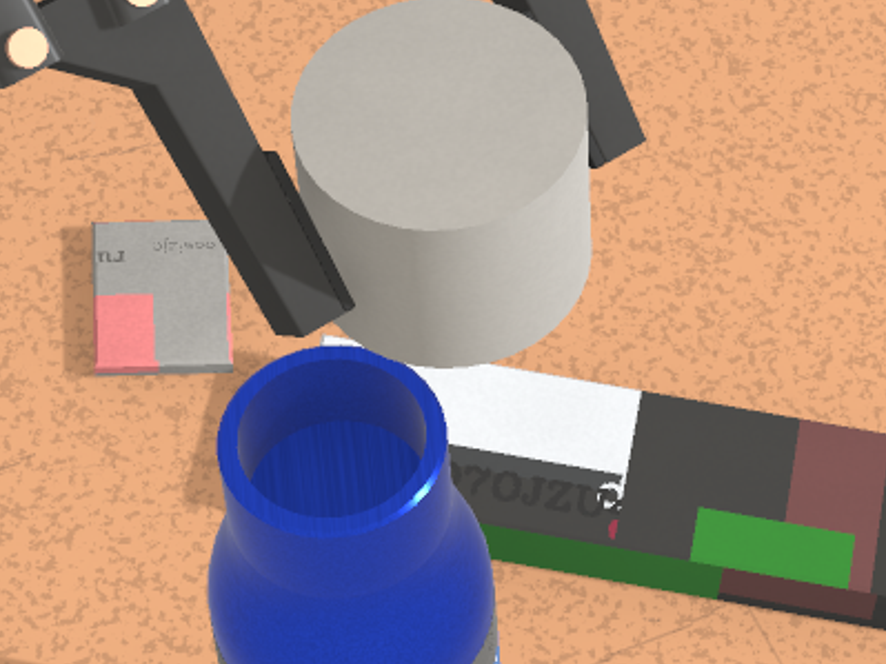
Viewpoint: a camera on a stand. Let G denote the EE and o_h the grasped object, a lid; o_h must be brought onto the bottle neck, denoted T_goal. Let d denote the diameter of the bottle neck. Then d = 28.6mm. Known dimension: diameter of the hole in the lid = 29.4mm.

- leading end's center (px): (449, 252)
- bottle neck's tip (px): (331, 437)
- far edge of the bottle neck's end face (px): (323, 346)
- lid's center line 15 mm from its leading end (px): (443, 177)
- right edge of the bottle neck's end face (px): (441, 425)
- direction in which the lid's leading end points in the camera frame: [0.06, 0.60, 0.79]
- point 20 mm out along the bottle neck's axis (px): (319, 344)
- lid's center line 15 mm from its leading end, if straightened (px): (443, 177)
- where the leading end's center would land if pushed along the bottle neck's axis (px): (458, 358)
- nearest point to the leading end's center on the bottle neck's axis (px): (318, 333)
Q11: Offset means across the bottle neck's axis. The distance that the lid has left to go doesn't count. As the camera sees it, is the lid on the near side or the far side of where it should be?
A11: the far side
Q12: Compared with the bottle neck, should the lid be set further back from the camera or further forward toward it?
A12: Further forward
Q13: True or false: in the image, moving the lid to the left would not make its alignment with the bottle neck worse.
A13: True
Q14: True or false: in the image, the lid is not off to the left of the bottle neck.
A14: True
